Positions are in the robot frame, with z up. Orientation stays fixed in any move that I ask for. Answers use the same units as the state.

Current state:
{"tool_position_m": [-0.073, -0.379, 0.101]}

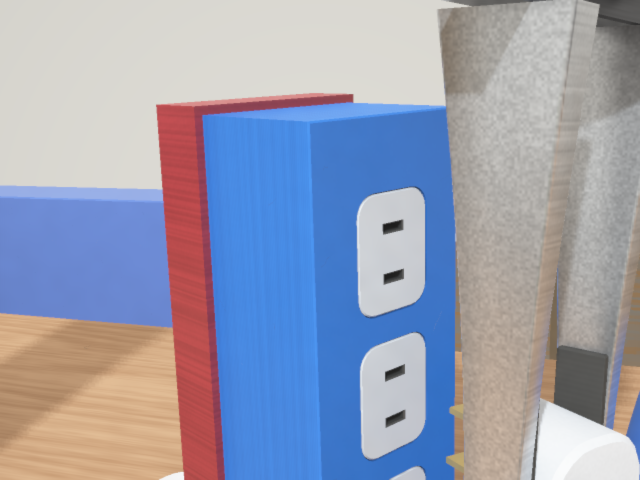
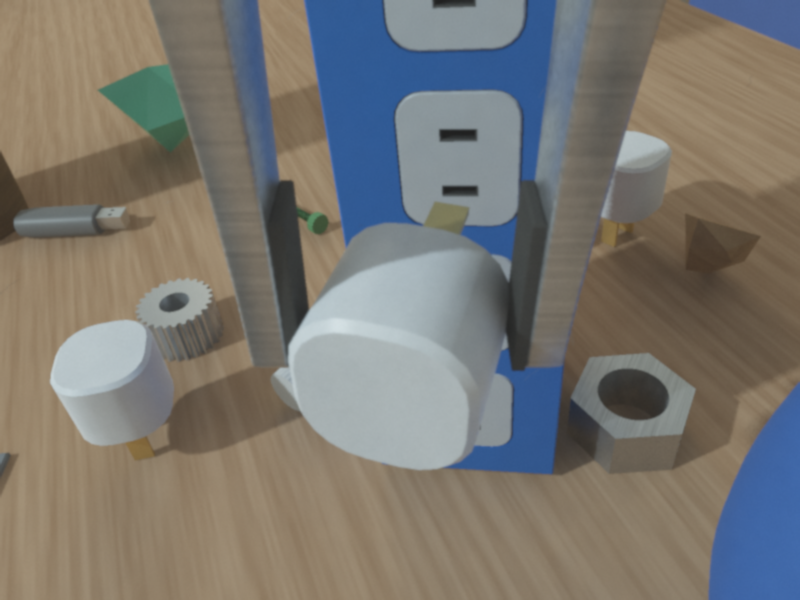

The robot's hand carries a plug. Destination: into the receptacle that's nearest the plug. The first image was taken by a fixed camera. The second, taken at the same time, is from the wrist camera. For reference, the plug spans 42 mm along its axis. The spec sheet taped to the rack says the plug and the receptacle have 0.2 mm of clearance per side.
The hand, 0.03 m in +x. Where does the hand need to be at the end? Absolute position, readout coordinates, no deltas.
[-0.043, -0.379, 0.101]
